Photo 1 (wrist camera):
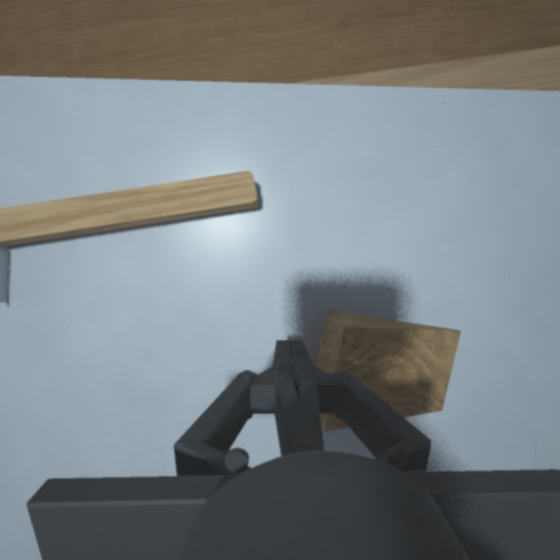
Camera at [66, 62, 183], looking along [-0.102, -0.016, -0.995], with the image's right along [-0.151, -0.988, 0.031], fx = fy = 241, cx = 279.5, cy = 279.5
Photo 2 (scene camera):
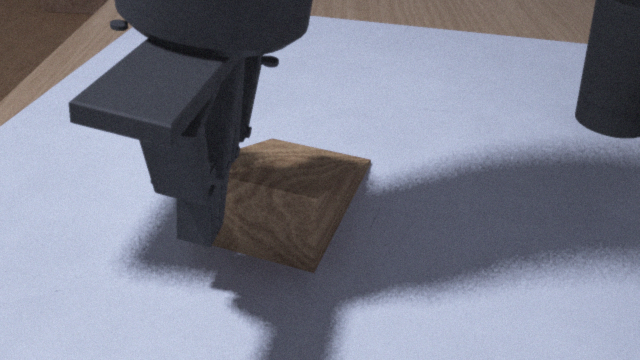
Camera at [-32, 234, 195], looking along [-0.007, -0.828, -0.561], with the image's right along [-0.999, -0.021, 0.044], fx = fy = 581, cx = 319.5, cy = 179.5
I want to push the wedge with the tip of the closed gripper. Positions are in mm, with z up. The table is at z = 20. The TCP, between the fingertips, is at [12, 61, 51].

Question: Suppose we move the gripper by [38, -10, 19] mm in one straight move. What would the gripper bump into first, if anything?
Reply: Nothing

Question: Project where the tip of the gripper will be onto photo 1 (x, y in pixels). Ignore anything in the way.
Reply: [301, 287]

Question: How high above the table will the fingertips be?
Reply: 50 mm

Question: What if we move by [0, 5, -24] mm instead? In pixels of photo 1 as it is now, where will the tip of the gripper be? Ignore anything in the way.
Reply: [279, 338]

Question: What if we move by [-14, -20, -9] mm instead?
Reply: [324, 361]

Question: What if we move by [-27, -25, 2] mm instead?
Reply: [340, 390]

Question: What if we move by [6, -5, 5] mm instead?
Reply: [297, 342]
